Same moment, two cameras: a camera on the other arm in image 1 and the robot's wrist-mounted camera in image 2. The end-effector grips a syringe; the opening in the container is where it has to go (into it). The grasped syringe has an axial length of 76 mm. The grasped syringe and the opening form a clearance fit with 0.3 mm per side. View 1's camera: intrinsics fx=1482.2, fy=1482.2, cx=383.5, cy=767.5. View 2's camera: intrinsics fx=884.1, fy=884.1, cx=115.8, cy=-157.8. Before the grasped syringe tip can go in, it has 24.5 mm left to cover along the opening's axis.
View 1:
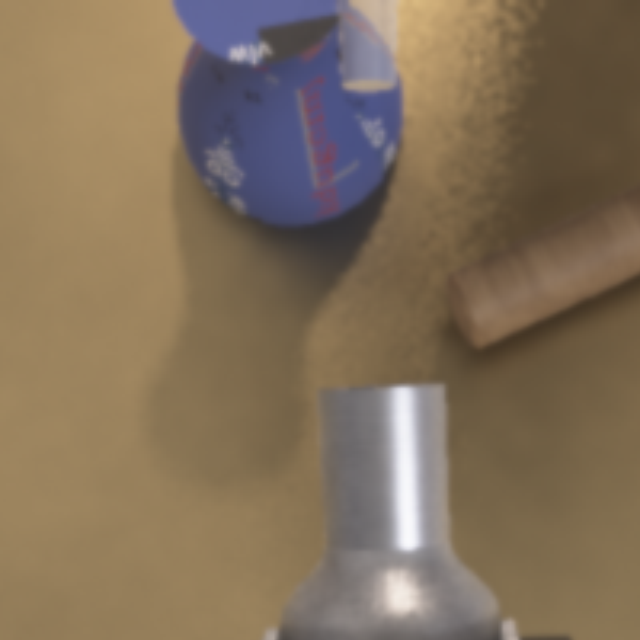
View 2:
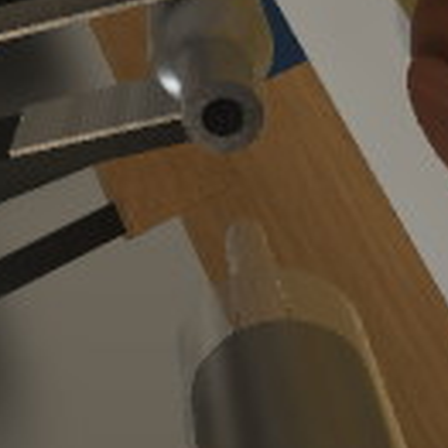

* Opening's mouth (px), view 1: (380,386)
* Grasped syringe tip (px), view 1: (368,85)
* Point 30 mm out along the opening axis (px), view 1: (365,14)
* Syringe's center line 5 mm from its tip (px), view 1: (367,20)
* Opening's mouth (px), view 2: (223,117)
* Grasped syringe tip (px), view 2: (244,234)
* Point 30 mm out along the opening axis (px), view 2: (250,268)
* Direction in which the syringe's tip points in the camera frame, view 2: [-0.01, -0.26, 0.97]
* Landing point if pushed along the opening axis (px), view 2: (223,117)
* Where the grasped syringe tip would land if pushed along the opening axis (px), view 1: (380,386)
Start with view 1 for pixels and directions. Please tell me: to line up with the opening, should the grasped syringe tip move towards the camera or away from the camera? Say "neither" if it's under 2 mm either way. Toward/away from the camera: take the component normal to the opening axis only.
neither
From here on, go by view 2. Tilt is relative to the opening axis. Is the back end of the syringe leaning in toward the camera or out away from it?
away
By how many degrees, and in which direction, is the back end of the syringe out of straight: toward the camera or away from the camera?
2°, away from the camera
